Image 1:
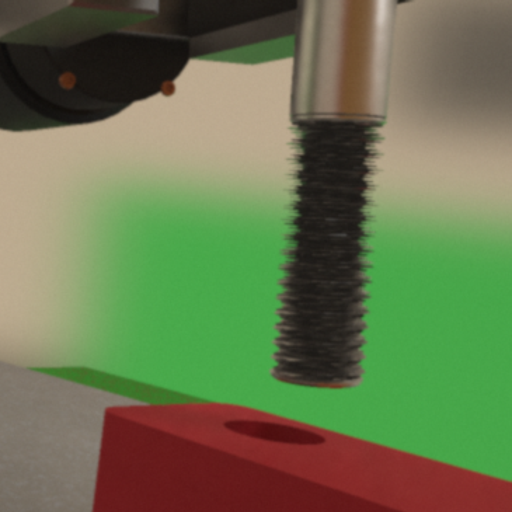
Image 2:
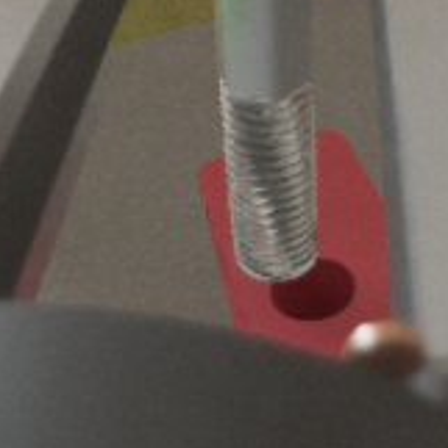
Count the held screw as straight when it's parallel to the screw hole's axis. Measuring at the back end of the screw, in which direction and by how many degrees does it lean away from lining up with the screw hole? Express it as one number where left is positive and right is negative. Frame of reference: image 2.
-5°
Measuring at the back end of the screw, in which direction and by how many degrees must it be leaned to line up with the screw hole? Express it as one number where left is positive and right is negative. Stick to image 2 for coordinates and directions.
+5°
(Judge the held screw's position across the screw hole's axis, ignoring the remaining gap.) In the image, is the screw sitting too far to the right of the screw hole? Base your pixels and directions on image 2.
No
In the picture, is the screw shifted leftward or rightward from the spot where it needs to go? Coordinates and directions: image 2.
It's shifted leftward.
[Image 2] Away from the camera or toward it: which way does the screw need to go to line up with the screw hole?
toward
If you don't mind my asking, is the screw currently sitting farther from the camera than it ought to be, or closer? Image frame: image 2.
farther
